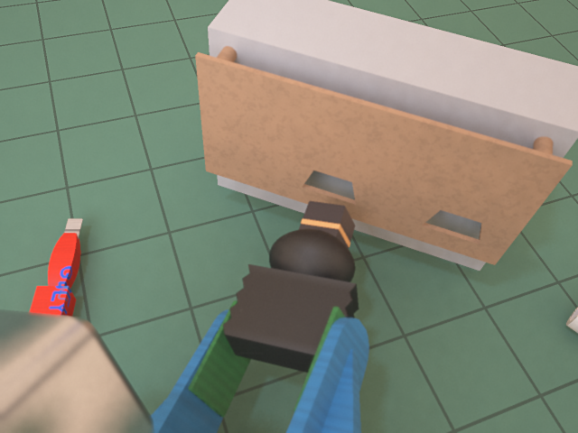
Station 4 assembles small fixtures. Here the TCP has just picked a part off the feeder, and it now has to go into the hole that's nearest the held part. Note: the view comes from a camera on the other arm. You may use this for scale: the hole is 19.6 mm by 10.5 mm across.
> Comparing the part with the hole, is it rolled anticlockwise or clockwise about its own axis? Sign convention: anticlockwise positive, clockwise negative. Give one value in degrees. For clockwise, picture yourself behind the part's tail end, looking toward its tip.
13
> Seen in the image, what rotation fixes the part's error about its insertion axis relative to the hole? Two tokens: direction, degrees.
clockwise 13
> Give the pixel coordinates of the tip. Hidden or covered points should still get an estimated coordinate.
[328, 211]
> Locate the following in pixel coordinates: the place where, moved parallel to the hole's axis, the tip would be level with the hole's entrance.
[337, 188]
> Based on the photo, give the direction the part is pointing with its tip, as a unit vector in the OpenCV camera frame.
[0.30, -0.76, 0.58]
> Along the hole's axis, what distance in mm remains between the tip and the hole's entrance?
10.5 mm
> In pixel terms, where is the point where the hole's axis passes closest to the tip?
[321, 209]
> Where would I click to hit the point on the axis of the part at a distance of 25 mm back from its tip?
[307, 275]
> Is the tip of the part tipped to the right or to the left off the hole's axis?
left
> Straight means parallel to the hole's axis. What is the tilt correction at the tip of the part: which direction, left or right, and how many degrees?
Right, 2°
